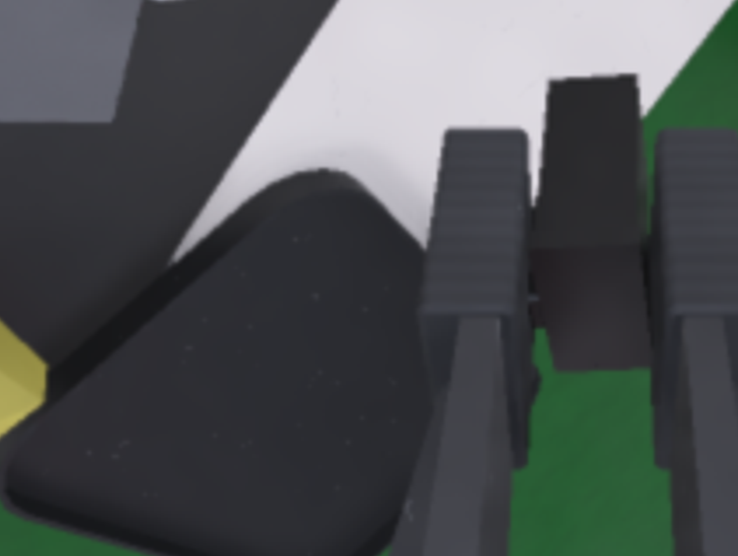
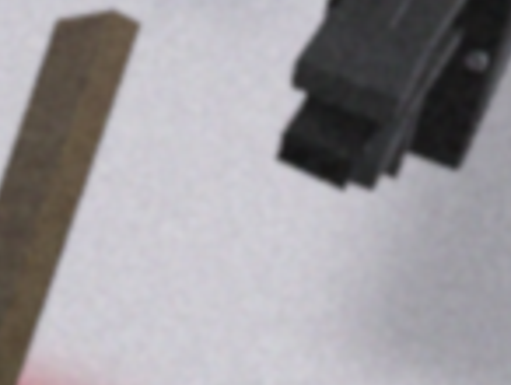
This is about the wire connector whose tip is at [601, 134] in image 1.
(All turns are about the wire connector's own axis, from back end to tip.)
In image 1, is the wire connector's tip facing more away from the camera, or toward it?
Away

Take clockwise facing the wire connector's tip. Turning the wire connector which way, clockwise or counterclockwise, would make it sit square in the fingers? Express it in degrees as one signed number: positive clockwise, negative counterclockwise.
-6.5
